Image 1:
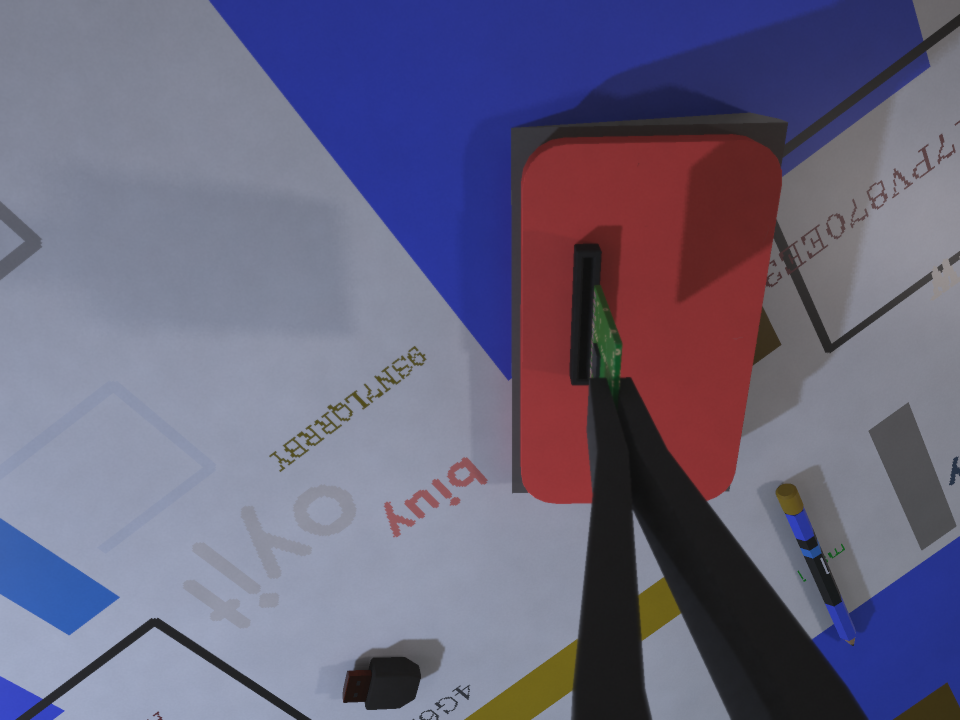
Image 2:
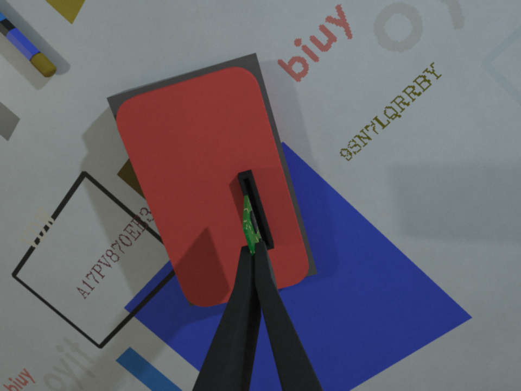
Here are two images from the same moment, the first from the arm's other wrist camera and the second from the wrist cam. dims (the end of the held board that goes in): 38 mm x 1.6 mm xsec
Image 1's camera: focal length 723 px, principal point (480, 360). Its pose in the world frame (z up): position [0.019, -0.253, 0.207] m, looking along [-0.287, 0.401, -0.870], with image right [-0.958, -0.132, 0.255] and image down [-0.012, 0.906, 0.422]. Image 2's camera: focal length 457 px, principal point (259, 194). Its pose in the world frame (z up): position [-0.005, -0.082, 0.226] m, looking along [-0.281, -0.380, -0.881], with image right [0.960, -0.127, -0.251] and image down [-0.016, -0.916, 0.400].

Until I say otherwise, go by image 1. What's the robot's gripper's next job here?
Shift the held board 0.5 mm to the far side. Then push it straight in.
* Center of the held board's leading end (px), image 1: (593, 350)
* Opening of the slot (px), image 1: (586, 321)
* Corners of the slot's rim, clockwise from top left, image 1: (583, 258), (594, 258), (587, 379), (578, 379)
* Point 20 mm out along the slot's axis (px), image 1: (594, 350)
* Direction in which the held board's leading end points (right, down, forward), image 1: [0.02, -0.44, 0.90]
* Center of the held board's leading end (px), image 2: (257, 231)
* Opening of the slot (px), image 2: (256, 213)
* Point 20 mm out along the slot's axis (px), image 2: (256, 230)
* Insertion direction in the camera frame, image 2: [-0.01, -0.34, 0.94]
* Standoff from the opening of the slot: 21.1 mm
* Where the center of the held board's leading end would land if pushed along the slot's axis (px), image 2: (257, 214)
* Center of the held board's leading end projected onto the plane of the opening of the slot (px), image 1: (585, 320)
